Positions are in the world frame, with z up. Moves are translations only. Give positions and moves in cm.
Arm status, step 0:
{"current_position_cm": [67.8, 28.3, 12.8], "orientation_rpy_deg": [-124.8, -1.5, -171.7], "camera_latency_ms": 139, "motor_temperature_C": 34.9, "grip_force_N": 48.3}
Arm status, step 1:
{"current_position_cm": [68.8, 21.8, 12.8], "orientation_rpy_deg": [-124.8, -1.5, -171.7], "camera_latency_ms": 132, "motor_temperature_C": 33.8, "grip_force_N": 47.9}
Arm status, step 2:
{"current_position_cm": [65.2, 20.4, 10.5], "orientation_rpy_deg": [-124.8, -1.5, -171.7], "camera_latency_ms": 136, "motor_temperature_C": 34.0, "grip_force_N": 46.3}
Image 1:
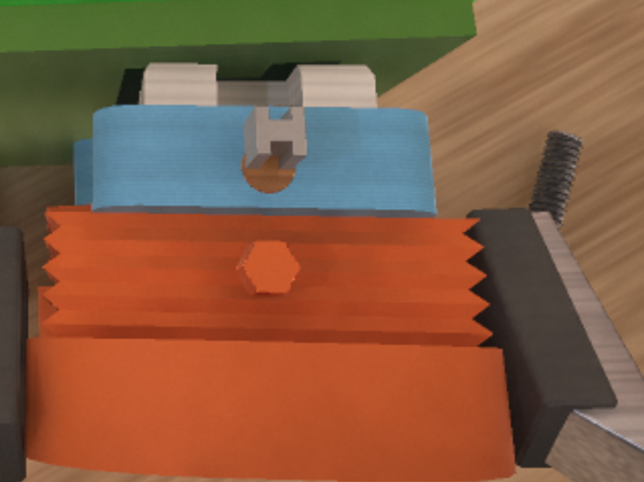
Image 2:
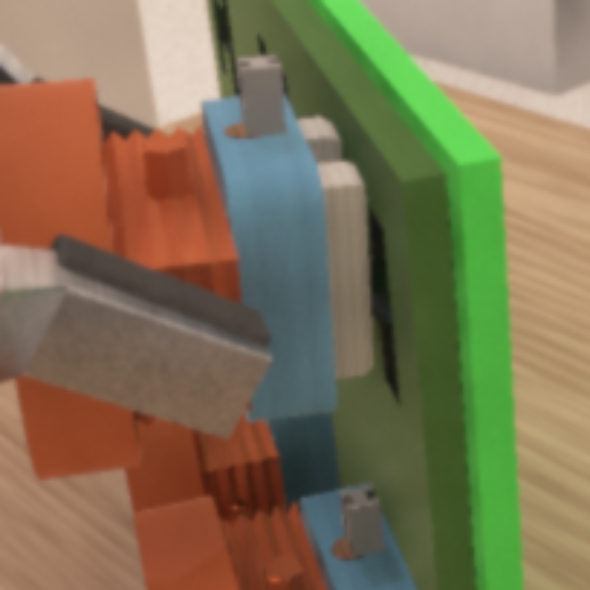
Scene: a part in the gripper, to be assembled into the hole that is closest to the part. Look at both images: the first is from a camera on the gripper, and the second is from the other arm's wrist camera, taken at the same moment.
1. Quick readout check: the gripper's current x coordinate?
65.2 cm

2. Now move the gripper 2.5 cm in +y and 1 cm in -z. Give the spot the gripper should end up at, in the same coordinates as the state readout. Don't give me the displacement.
[65.2, 22.9, 9.5]

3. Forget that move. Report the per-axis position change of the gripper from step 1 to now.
[-3.6, -1.4, -2.3]
